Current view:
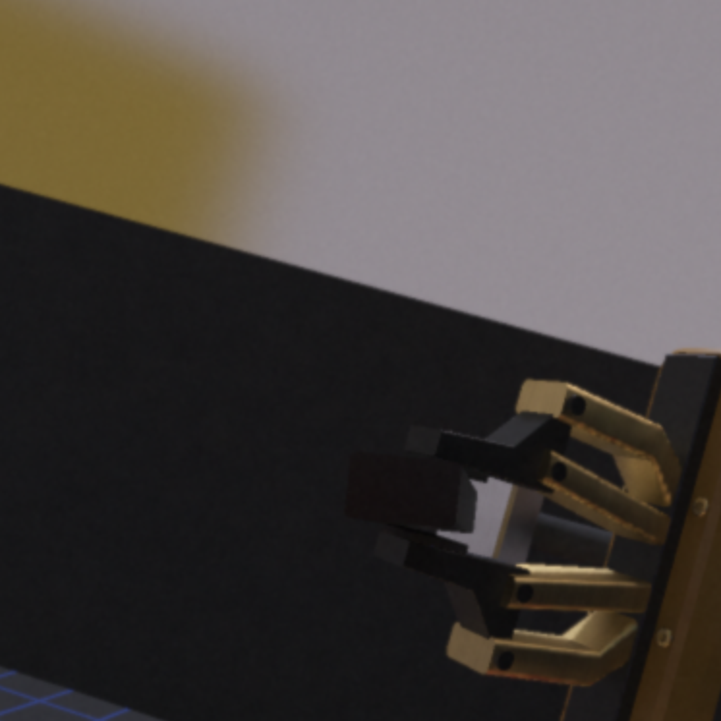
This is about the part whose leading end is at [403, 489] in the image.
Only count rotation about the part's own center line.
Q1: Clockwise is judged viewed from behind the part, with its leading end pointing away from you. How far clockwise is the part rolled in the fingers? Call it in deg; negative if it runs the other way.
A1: 10
